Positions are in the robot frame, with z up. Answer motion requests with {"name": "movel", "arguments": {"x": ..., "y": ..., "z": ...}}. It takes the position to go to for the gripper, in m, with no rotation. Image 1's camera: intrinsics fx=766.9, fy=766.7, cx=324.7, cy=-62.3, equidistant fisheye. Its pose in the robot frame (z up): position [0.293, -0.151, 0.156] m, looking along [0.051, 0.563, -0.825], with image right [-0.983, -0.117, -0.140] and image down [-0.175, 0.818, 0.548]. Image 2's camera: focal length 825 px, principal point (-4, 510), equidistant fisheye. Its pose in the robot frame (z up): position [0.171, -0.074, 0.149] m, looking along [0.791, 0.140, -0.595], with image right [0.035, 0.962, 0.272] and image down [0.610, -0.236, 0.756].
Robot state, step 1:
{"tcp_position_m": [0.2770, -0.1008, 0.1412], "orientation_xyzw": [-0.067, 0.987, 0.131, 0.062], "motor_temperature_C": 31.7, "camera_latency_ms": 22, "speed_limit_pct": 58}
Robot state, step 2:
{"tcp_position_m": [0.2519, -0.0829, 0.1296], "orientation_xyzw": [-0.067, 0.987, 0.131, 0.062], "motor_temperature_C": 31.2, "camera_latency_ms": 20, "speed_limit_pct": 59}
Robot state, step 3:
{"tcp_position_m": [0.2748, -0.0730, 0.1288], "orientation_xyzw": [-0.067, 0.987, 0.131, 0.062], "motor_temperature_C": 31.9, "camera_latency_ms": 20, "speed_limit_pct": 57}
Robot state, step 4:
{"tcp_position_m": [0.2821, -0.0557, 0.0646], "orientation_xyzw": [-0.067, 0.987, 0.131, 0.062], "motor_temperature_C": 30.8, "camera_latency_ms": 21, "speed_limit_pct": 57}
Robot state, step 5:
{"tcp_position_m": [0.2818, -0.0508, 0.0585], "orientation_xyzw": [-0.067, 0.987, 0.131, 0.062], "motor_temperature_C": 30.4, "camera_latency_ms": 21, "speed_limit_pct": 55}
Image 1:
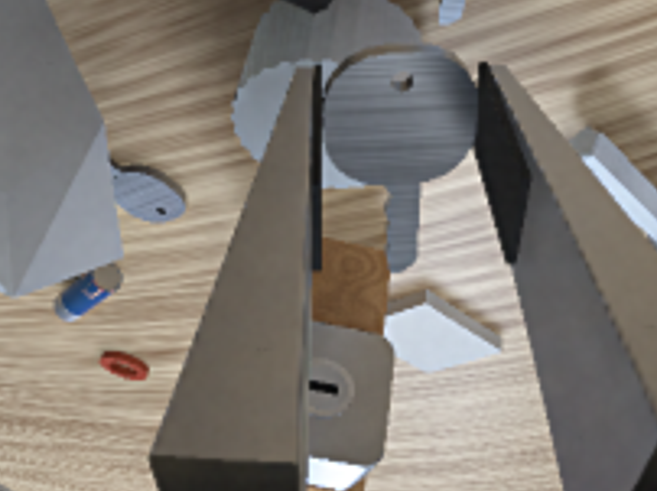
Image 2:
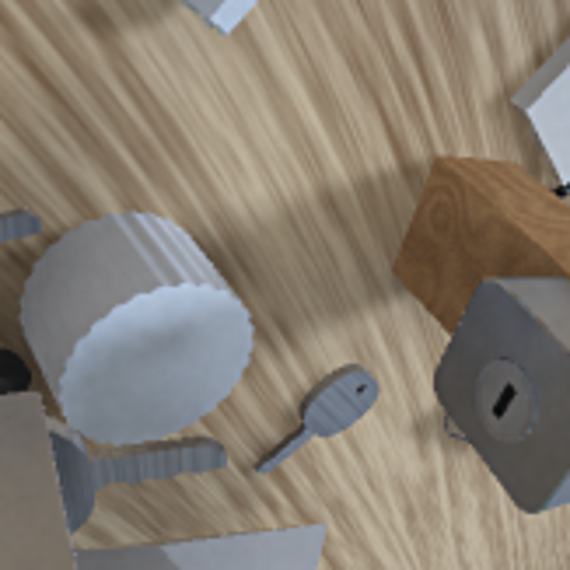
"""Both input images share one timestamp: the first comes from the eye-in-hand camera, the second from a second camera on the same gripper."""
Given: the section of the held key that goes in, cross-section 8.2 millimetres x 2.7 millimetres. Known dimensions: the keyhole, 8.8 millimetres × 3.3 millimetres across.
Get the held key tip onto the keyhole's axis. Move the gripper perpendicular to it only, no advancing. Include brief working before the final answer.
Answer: Now at [0.2818, -0.0508, 0.0585]
Move by [0.0001, 0.0000, -0.0013]
x: 0.2818 + 0.0001 = 0.2819
y: -0.0508 + 0.0000 = -0.0508
z: 0.0585 - 0.0013 = 0.0572
Answer: {"name": "movel", "arguments": {"x": 0.2819, "y": -0.0508, "z": 0.0572}}
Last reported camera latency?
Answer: 21 ms
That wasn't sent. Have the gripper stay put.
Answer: {"name": "movel", "arguments": {"x": 0.2818, "y": -0.0508, "z": 0.0585}}
